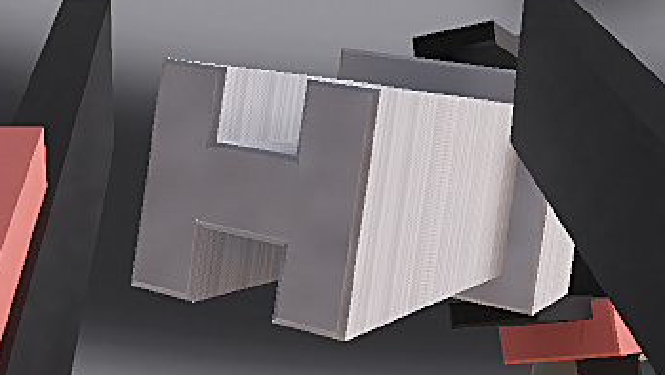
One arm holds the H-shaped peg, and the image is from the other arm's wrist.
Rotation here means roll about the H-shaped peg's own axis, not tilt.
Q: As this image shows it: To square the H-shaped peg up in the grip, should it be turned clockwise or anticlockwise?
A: anticlockwise
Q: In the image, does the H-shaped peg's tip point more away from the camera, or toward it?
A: toward
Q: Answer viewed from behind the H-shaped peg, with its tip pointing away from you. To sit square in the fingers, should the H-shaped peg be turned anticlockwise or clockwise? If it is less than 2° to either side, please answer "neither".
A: clockwise
